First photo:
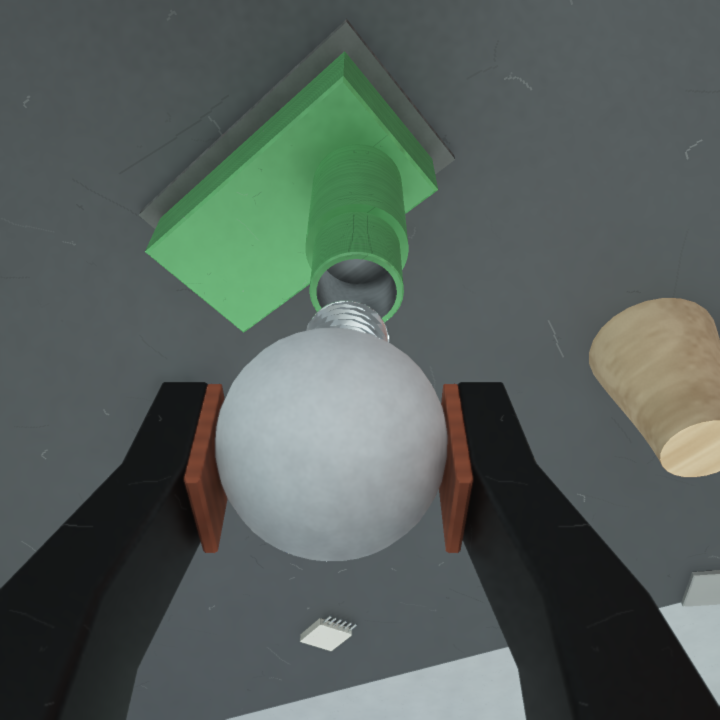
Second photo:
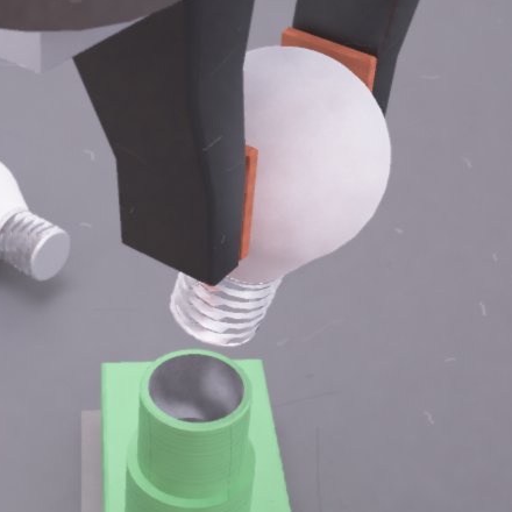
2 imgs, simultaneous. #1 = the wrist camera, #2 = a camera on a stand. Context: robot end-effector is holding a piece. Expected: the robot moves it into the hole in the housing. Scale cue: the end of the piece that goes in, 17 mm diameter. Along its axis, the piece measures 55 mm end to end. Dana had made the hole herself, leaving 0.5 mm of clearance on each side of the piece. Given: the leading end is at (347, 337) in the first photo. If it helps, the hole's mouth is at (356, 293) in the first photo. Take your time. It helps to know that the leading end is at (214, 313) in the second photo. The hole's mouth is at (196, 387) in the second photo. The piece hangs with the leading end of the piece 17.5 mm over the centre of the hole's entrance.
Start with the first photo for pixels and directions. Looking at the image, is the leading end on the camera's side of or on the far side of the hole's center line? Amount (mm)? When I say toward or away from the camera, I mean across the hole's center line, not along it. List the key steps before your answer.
The first photo: leading end at (347, 337), hole at (356, 293)
The second photo: leading end at (214, 313), hole at (196, 387)
Let g be the gap along the axis, d the offset away from the first photo's camera, and s the offset to the right in the first photo
s ≈ -1.8 mm
In the first photo it looks 8.8 mm out along the axis: 0.57 g + 0.82 d + 0.01 s = 8.8
In the second photo it looks 2.2 mm across the axis (right is positive): -0.84 d - 0.55 s = 2.2
Solving: g = 17.5 mm, d = -1.4 mm
Answer: 1.4 mm to the camera's side
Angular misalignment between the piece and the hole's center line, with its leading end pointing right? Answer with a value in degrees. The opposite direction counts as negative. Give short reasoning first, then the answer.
Leading end at (347, 337)
50 mm back along its center line: (324, 493)
If it were straight, that would be at (342, 553)
The difference has a component of 17.6 px left
At about 7.16 px/mm, that's 17.6 / 7.16 = 2.5 mm
Its back end leans asin(2.5 / 50) = 3° that way, so its leading end points right
Answer: 3
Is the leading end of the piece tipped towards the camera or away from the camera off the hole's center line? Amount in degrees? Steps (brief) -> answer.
Leading end at (347, 337)
50 mm back along its center line: (324, 493)
If it were straight, that would be at (342, 553)
The difference has a component of 51.0 px towards the camera
At about 4.28 px/mm, that's 51.0 / 4.28 = 11.9 mm
Its back end leans asin(11.9 / 50) = 14° that way, so its leading end points away from the camera
Answer: 14° away
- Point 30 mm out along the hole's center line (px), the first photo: (356, 385)
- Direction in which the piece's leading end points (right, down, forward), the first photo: [0.04, -0.45, 0.89]
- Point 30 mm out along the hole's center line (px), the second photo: (205, 258)
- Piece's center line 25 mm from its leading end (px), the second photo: (256, 212)
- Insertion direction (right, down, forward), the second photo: [-0.06, 0.86, 0.51]
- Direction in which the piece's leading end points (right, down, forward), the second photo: [-0.28, 0.77, 0.57]
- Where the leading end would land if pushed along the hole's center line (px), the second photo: (208, 385)
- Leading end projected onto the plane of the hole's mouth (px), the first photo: (348, 287)
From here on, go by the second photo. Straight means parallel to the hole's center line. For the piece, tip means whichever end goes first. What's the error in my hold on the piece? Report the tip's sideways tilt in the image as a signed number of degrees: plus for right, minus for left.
-13°
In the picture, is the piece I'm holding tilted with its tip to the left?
Yes
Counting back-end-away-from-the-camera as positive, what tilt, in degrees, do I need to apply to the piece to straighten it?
5 degrees
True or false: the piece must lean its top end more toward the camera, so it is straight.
False
